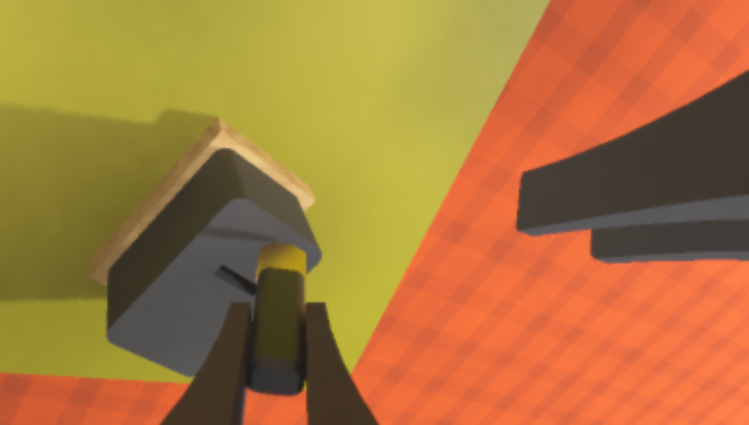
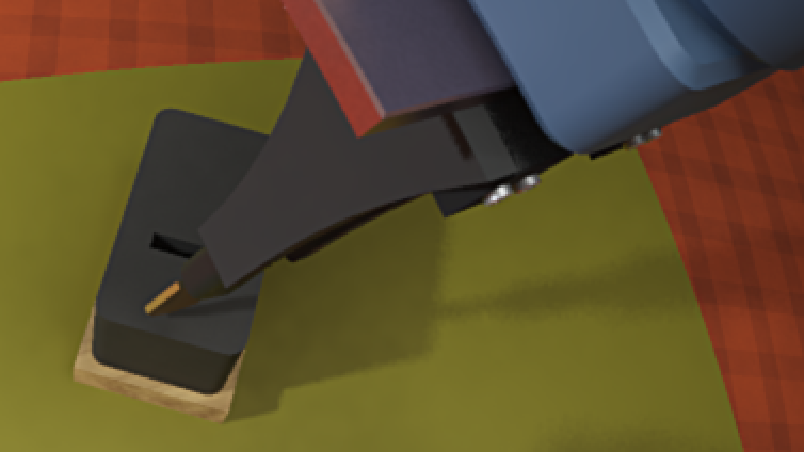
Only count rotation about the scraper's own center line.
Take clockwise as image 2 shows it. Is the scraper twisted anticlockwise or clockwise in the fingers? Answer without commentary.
Clockwise

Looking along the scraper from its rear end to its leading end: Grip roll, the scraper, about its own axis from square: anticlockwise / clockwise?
Clockwise

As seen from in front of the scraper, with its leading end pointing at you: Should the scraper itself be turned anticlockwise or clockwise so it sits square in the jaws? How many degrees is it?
Clockwise, 8°
